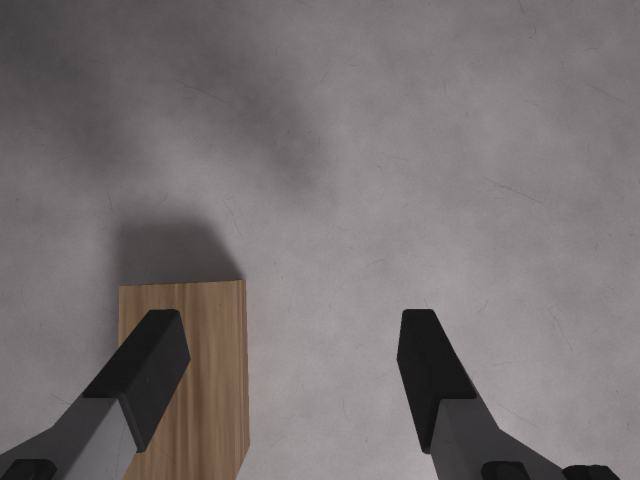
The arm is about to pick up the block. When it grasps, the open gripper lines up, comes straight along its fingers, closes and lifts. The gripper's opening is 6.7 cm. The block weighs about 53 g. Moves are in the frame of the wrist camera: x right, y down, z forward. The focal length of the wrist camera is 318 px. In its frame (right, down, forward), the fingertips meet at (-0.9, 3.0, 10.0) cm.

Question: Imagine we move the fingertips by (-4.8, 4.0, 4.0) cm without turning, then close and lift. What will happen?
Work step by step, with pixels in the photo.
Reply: Open fingertips: (115, 398) and (266, 398)
Their height above the table: 1.1 cm
Way in: clear.
The fingers overlap it by 2.1 cm from their tips.
Width at the pads: 4.6 cm
Once gripped, the pads press on it head-on.
Weight: about 53 g
Center of mass: (188, 370)
The pads can hold that.
Answer: It's held firmly, and lifts cleanly.

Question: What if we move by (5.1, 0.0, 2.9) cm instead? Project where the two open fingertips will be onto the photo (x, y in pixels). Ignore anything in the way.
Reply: (342, 314) and (508, 314)

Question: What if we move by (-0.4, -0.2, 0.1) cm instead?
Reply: (174, 329) and (384, 329)

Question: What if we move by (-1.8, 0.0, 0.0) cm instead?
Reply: (130, 336) and (343, 336)

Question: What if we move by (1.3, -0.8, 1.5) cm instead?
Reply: (240, 301) and (425, 301)
